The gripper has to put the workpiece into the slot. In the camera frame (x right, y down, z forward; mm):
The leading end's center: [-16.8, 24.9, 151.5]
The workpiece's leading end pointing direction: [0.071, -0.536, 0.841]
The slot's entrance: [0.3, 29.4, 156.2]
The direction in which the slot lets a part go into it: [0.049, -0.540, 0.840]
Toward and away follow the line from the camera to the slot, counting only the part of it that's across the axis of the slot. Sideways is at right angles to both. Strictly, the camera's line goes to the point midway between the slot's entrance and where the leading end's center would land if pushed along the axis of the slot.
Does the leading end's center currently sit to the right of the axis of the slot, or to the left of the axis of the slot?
left
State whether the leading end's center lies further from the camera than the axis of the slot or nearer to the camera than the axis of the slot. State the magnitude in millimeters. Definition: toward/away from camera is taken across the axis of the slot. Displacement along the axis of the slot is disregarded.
nearer, 4.0 mm
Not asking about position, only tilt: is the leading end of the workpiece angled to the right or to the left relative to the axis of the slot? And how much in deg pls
right, 1 deg
